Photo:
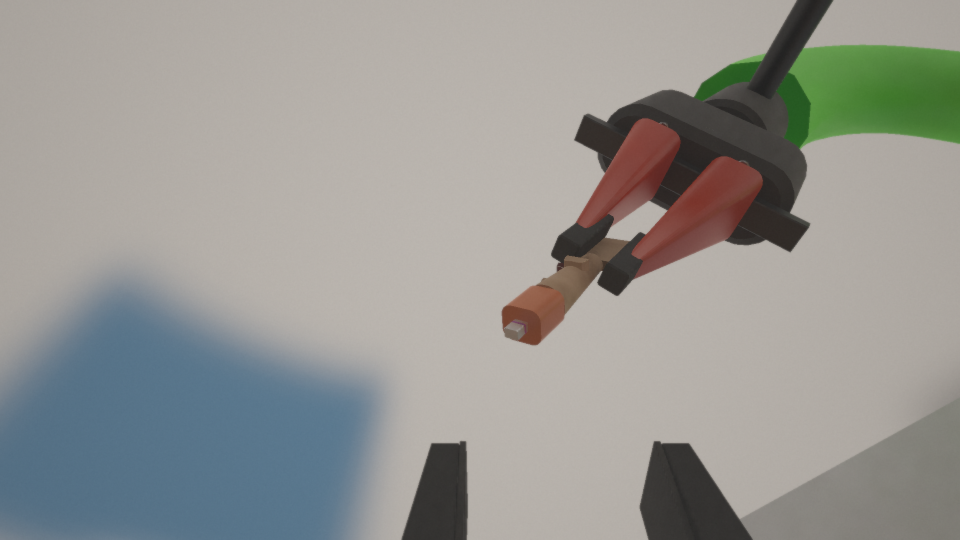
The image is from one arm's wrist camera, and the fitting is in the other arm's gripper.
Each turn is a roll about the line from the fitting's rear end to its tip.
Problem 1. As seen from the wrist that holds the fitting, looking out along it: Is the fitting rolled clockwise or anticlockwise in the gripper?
clockwise

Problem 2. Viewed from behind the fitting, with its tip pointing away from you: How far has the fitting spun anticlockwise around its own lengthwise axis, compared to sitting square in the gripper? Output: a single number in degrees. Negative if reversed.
-23

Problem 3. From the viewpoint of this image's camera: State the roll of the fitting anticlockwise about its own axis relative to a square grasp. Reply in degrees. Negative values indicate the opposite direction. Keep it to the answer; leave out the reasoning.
23
